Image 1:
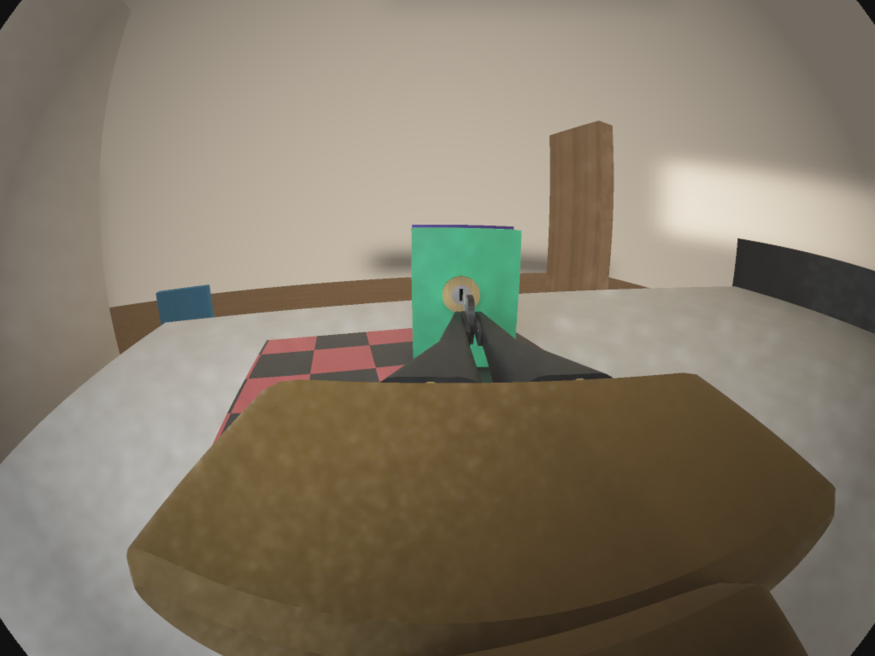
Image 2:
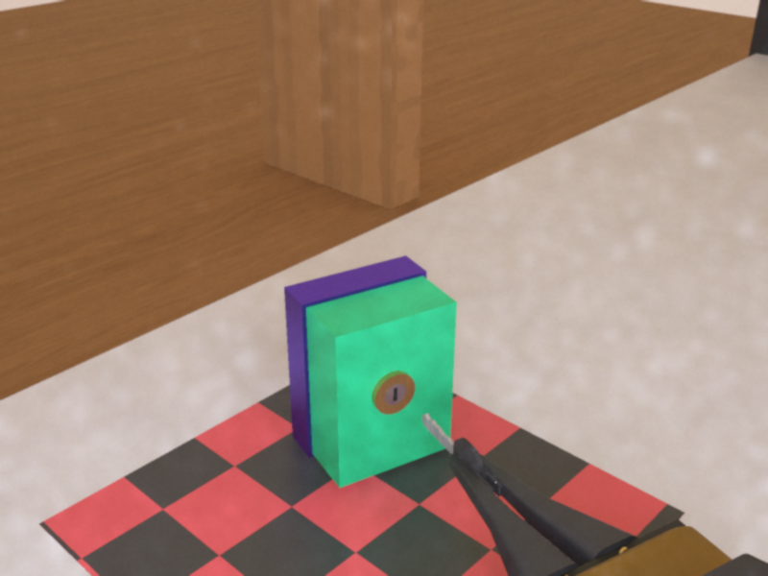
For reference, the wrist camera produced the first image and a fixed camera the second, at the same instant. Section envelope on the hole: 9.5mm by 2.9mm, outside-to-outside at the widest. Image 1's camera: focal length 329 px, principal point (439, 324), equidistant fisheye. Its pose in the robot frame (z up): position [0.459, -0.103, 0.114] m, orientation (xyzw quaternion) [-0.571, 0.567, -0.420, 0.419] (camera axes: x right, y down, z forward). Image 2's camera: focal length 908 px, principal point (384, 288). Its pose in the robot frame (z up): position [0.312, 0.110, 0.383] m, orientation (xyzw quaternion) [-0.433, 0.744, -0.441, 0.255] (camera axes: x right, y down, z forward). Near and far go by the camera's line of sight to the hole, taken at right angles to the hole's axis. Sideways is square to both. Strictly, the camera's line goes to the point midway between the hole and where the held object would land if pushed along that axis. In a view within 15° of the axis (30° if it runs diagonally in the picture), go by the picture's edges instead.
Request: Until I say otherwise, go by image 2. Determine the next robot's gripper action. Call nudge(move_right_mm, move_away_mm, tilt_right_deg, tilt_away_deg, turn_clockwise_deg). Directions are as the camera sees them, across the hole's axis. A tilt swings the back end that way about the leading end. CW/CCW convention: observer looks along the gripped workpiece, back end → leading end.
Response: nudge(-2.4, 3.4, 1, 0, 0)
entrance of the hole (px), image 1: (461, 295)
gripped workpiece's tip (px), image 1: (464, 299)
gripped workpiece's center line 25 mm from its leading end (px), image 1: (466, 309)
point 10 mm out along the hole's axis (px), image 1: (462, 297)
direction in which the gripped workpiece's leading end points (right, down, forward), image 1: [0.02, -0.30, 0.95]
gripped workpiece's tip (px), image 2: (423, 416)
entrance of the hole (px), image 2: (395, 394)
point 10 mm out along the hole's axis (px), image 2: (403, 402)
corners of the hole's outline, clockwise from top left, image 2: (393, 388), (397, 387), (397, 400), (393, 401)
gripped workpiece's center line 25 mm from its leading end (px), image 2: (447, 440)
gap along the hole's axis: 32 mm
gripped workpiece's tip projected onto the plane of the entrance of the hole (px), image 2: (395, 388)
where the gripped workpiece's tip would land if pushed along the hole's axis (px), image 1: (461, 289)
